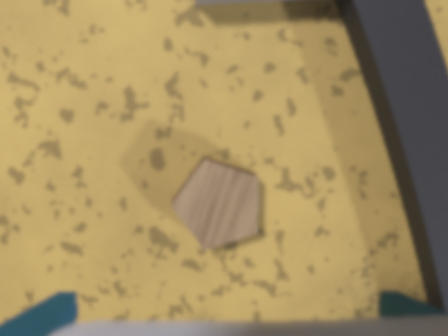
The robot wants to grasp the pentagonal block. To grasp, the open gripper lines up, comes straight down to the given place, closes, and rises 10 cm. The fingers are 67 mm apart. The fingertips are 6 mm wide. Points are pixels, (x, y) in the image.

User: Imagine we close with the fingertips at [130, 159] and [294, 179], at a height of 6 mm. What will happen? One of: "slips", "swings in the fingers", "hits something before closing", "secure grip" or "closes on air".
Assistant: secure grip
